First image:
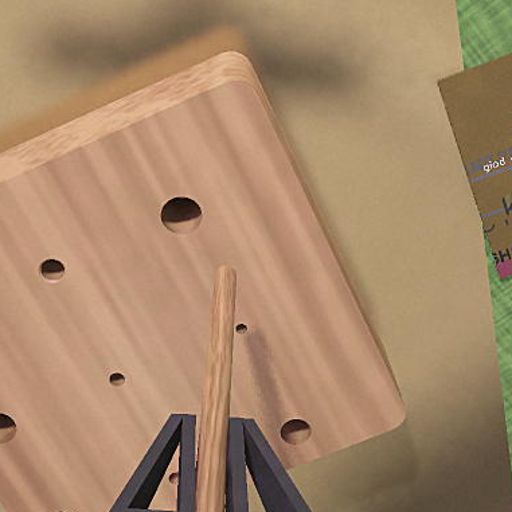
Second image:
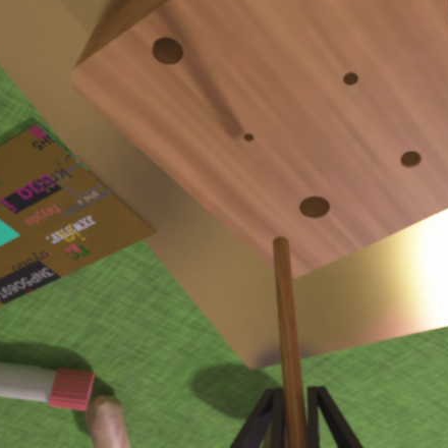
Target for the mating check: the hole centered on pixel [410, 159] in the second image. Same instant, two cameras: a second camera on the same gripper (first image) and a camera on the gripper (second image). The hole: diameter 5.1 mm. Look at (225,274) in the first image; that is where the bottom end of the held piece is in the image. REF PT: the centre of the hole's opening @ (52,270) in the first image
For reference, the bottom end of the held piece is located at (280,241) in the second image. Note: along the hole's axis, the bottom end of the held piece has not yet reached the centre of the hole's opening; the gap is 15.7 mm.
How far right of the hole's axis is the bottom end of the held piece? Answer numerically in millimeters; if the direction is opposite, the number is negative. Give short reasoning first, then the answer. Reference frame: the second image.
Tip at (280,241), hole at (410,159)
Gap along the axis ≈ 15.7 mm
Pushed straight in, it lands at (280,199)
Its miss has a component of 133.3 px left
Scale that way ≈ 3.71 px/mm
Offset = 133.3 / 3.71 = 35.9 mm
Answer: -35.9
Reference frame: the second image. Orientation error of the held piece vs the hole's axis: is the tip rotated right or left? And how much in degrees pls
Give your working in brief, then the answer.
Tip at (280,241)
50 mm back along its center line: (297,432)
If it were straight, that would be at (278,434)
The difference has a component of 18.4 px right
At about 5.15 px/mm, that's 18.4 / 5.15 = 3.6 mm
Its back end leans asin(3.6 / 50) = 4° that way, so its tip points left
Answer: left, 4°
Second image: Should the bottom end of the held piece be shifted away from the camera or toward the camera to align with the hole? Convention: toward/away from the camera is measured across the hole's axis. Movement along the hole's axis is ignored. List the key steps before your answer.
The second image: tip at (280,241), hole at (410,159)
The first image: tip at (225,274), hole at (52,270)
Let g be the gap along the axis, d the offset away from the second image's camera, and s the offset to the right in the second image
s ≈ -36.0 mm
In the second image it looks 12.7 mm out along the axis: 0.66 g + 0.74 d + 0.13 s = 12.7
In the first image it looks -8.2 mm out along the axis: 0.52 g - 0.82 d + 0.24 s = -8.2
Solving: g = 15.7 mm, d = 9.4 mm
Answer: toward
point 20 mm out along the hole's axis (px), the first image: (35,325)
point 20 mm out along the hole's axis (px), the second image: (424,213)
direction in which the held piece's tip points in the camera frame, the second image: [-0.09, -0.63, 0.78]
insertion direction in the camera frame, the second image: [-0.01, -0.63, 0.77]
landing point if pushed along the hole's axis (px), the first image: (223,235)
